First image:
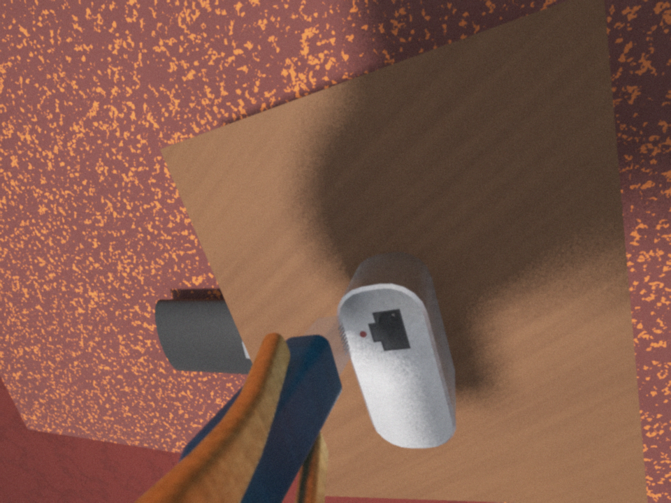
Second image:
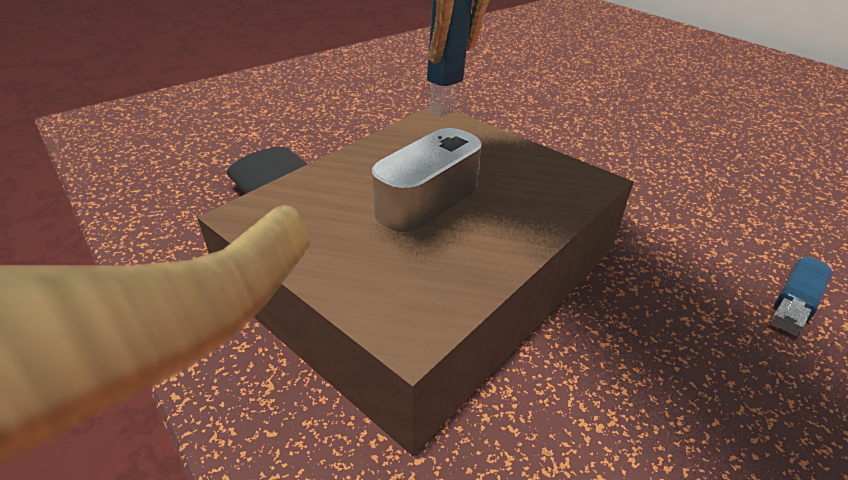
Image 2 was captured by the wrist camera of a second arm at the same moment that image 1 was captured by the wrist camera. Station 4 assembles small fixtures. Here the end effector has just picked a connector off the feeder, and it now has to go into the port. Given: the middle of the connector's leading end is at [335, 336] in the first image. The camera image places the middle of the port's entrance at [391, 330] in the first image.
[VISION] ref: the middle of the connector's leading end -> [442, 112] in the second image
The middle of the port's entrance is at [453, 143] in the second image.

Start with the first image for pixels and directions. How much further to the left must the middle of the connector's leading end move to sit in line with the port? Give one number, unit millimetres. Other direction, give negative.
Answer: -13.9

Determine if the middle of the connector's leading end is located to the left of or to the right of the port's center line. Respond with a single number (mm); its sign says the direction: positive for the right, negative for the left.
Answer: -13.9

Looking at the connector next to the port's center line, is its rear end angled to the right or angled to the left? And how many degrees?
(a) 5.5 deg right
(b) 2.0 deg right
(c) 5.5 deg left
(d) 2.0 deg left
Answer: c

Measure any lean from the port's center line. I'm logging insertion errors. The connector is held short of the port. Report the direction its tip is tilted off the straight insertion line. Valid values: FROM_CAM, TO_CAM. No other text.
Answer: FROM_CAM

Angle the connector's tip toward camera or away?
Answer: toward

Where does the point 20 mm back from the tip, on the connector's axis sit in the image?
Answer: [305, 377]

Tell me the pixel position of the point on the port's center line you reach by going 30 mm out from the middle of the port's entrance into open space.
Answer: [372, 408]

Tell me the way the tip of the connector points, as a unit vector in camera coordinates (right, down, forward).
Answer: [0.33, -0.26, 0.91]

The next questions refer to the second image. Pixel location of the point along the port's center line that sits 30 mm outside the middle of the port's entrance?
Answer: [457, 81]

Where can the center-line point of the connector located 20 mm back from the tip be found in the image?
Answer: [446, 70]

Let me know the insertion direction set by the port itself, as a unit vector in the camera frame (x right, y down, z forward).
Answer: [-0.01, 0.77, 0.64]

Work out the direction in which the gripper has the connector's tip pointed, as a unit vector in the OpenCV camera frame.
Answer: [-0.07, 0.84, 0.54]

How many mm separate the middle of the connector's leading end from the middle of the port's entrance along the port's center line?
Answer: 9.2 mm

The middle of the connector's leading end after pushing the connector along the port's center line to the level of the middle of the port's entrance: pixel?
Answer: [441, 130]

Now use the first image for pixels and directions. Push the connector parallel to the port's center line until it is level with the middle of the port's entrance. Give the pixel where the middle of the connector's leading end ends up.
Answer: [343, 318]

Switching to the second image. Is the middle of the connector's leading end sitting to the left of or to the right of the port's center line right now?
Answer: Left

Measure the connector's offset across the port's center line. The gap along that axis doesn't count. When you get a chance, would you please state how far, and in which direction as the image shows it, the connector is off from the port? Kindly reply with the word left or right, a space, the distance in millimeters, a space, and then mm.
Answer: left 6.2 mm
